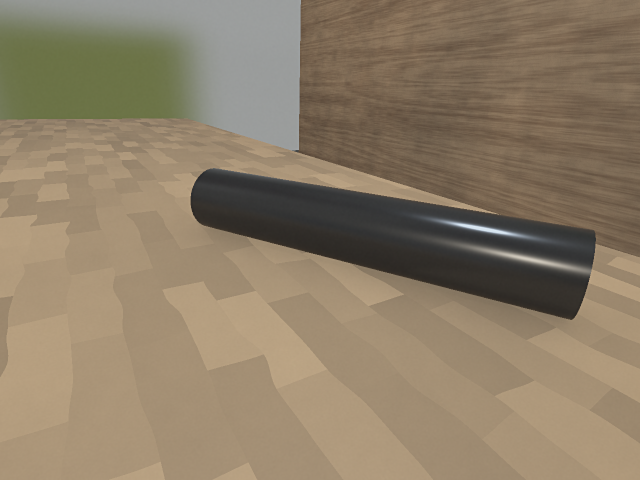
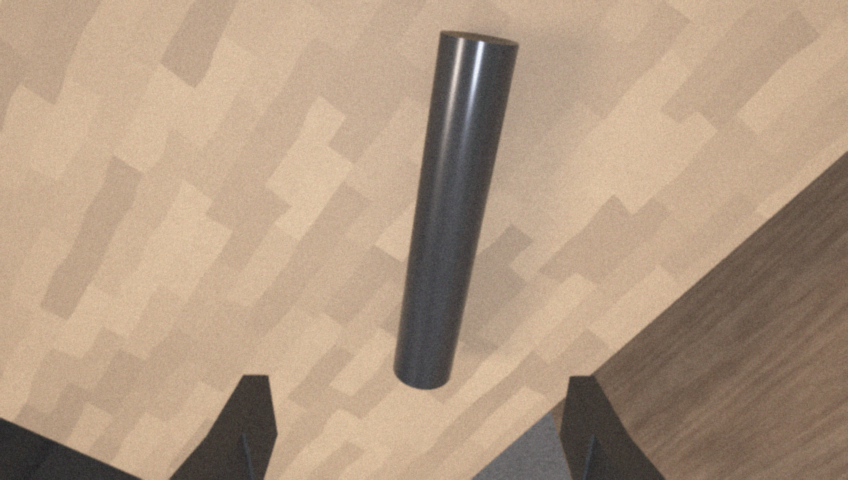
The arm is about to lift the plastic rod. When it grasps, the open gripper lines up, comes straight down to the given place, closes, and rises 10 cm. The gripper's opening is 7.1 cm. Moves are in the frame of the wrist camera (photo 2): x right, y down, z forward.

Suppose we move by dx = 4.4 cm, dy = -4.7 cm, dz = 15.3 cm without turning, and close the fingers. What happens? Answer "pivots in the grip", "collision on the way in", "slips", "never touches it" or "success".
collision on the way in

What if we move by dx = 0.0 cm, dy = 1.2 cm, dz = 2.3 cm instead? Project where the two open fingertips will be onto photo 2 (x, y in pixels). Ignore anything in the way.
(296, 423) and (542, 423)

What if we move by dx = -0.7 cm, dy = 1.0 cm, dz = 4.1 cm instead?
(287, 397) and (507, 398)

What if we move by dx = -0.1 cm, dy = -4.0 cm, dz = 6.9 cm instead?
(324, 241) and (513, 243)

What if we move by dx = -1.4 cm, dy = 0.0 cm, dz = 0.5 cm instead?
(226, 398) and (505, 399)
